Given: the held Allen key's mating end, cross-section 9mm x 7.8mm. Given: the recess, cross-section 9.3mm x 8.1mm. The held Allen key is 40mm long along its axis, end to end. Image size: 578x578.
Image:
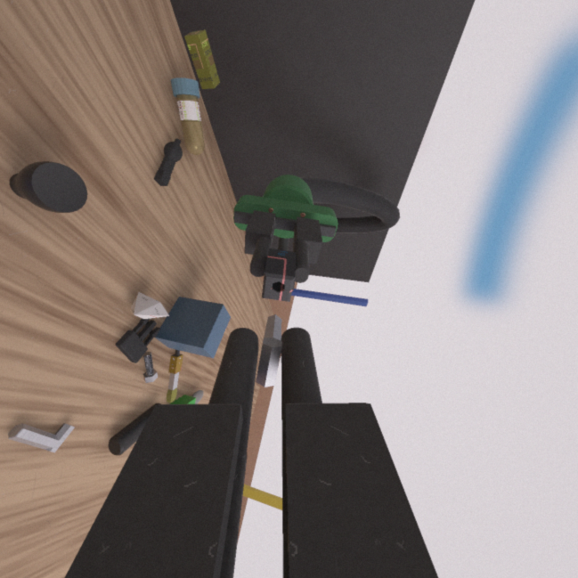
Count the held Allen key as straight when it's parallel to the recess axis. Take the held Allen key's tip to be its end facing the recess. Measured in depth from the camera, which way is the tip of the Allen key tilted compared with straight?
Away from the camera
